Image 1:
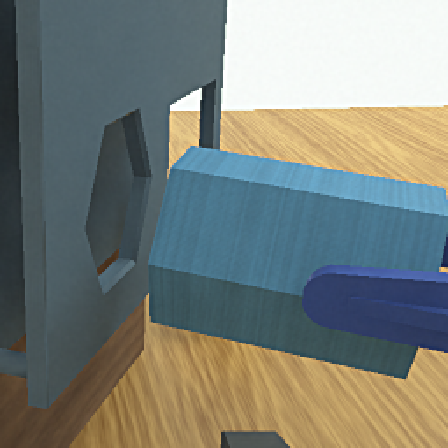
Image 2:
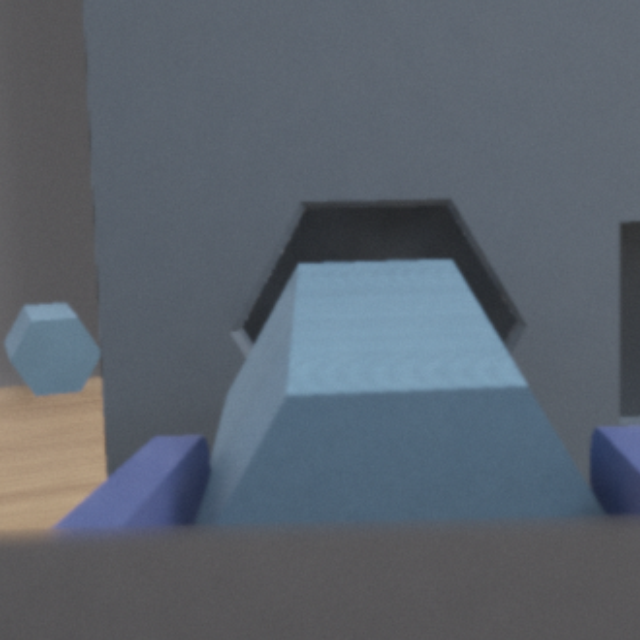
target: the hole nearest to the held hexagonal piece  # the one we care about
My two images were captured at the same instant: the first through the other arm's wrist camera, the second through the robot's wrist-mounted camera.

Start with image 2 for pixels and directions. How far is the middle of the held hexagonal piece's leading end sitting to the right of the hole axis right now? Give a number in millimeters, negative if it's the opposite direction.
0
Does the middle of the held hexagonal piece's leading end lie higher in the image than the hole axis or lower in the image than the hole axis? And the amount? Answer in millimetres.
6 mm lower
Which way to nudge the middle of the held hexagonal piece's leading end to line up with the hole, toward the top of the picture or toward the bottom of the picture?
Up
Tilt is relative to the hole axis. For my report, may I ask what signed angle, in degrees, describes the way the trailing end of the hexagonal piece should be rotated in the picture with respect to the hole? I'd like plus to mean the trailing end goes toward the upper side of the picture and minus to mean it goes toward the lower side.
+6°
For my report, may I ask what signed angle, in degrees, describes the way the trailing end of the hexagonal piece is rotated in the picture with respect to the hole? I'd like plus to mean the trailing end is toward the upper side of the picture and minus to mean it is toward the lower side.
-6°
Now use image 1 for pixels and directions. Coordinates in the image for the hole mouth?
(121, 200)
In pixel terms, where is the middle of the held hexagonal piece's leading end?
(170, 232)
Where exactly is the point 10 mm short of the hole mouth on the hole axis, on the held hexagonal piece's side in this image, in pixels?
(165, 205)
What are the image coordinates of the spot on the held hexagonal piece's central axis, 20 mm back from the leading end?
(262, 250)
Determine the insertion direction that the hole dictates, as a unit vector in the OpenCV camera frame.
[-0.92, -0.14, 0.36]
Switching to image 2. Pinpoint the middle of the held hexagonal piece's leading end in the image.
(378, 388)
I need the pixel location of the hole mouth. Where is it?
(378, 329)
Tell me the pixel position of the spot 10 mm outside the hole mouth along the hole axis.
(377, 341)
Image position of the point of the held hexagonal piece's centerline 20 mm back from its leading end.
(387, 442)
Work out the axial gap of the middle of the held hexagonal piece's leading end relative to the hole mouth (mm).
12
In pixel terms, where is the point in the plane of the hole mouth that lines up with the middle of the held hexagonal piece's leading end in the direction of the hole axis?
(379, 370)
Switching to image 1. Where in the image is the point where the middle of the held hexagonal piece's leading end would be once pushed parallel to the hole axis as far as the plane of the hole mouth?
(121, 226)
